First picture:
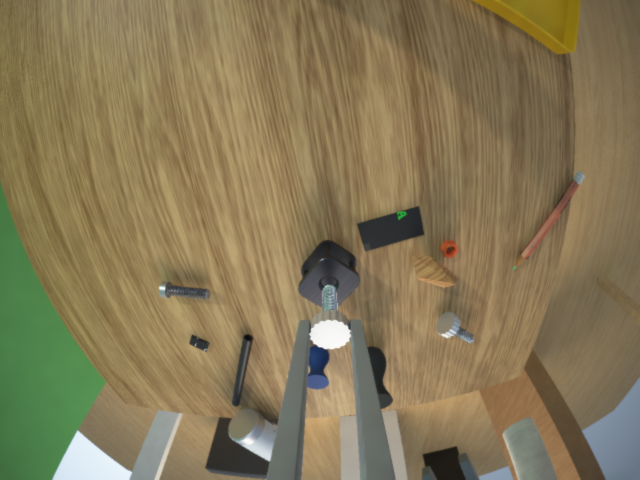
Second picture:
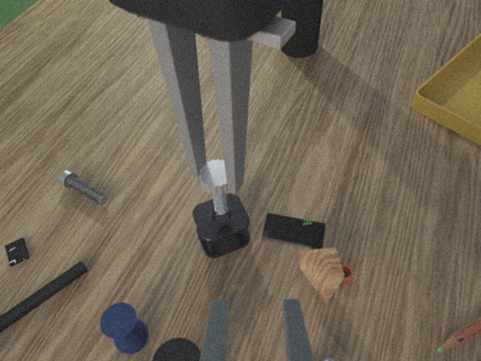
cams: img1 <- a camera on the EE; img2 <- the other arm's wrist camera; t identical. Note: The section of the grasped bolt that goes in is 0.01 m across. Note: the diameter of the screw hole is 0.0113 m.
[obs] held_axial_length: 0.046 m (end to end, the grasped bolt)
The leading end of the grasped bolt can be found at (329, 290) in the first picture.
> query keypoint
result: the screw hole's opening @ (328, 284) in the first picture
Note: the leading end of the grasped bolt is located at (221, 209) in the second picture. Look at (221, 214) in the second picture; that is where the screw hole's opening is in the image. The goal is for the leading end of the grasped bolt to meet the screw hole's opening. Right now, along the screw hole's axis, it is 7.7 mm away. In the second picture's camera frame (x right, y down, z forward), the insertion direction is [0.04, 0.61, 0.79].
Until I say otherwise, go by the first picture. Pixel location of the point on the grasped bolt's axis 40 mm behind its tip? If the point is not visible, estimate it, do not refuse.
(330, 328)
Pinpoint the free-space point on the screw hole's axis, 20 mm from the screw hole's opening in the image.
(329, 301)
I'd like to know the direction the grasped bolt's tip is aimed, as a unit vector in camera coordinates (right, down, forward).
[0.02, -0.42, 0.91]
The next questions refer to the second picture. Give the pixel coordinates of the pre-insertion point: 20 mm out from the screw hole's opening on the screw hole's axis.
(219, 200)
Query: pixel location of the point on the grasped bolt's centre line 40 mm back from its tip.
(217, 177)
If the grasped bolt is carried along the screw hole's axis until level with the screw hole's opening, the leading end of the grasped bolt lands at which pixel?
(222, 214)
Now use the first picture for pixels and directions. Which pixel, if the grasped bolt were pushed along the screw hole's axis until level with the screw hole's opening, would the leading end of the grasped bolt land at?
(329, 284)
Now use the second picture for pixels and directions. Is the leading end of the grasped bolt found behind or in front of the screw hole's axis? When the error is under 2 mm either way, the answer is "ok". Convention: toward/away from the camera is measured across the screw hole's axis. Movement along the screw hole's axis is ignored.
ok
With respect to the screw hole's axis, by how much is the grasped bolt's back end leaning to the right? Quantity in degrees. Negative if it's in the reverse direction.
0.0
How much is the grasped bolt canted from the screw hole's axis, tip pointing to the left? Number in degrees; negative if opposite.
0.0
